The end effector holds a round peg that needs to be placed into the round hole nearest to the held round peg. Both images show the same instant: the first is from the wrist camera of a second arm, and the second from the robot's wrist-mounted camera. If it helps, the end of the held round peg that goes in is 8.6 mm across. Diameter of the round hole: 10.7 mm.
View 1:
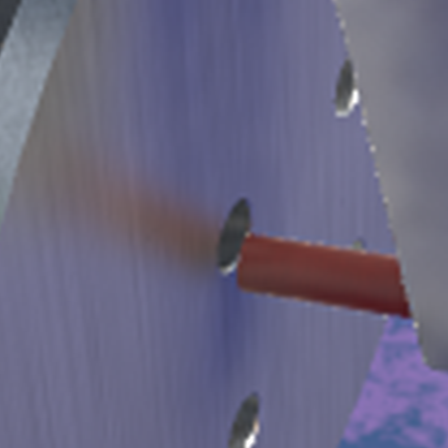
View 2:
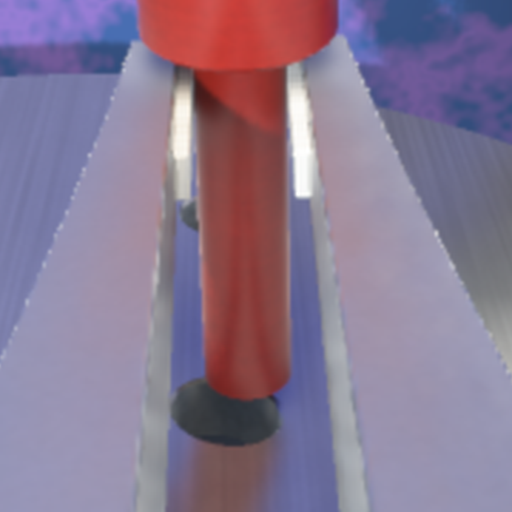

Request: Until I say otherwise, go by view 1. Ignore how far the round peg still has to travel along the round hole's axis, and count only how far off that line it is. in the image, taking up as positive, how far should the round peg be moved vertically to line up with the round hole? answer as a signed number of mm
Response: +3 mm
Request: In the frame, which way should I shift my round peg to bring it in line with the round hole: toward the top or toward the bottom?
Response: top
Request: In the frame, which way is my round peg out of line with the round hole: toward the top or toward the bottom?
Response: bottom
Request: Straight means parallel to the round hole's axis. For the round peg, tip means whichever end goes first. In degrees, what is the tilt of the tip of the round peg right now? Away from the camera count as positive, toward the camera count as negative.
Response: -2°
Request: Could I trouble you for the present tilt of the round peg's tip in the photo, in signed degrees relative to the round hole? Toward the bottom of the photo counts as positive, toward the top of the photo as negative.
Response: +8°
